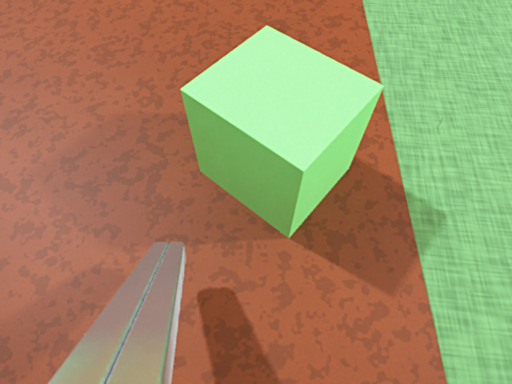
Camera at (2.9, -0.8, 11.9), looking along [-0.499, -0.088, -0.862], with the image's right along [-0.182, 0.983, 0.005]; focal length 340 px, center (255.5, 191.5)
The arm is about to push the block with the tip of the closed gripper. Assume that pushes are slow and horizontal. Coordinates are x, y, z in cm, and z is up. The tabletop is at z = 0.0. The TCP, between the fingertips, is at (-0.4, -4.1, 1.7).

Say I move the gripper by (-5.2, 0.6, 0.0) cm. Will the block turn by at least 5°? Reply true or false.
true
